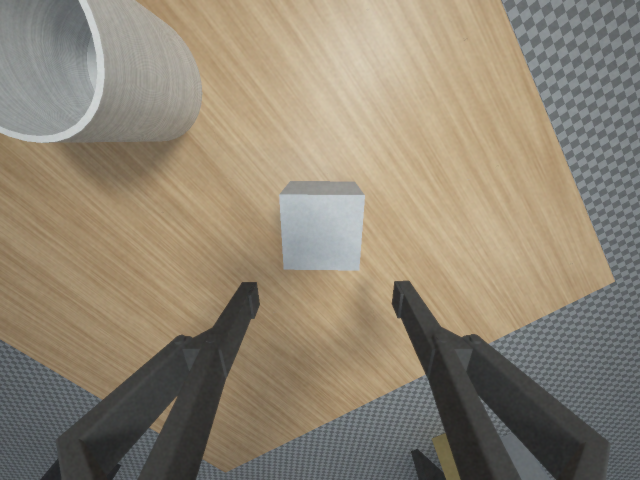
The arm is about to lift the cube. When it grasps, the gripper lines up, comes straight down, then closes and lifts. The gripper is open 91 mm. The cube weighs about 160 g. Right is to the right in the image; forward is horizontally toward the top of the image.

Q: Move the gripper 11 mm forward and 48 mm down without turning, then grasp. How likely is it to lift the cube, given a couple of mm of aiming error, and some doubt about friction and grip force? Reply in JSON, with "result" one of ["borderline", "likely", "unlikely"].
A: {"result": "likely"}

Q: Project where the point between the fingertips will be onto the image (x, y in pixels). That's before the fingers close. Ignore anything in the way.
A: (324, 248)

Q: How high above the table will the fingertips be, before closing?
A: 27 mm
